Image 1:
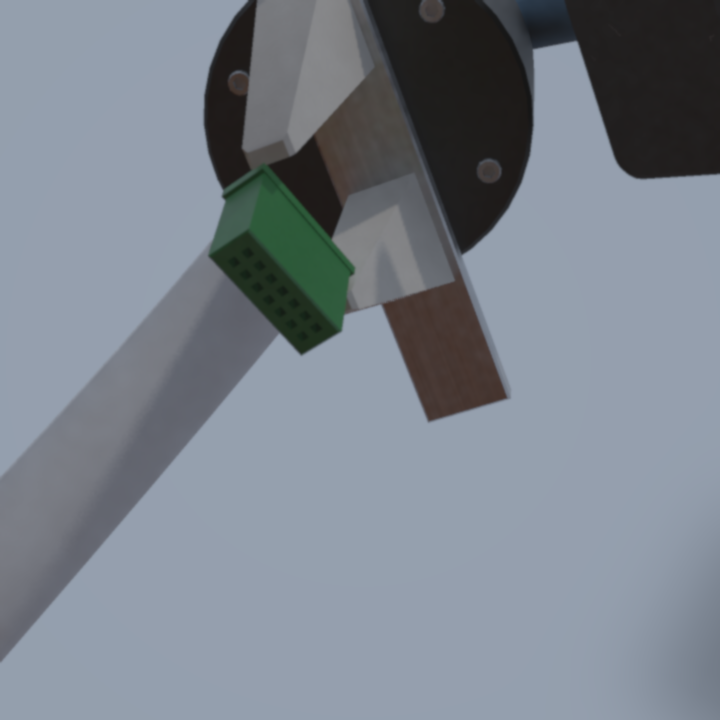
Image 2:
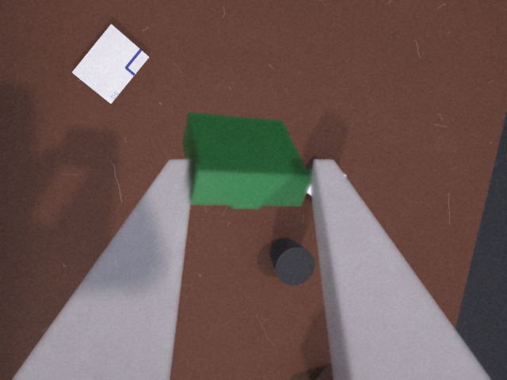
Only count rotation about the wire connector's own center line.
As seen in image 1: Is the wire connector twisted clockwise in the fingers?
No
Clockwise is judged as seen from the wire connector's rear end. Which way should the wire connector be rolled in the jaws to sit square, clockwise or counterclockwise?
Counterclockwise
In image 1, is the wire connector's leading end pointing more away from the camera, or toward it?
Toward
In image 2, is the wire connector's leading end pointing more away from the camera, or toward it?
Away
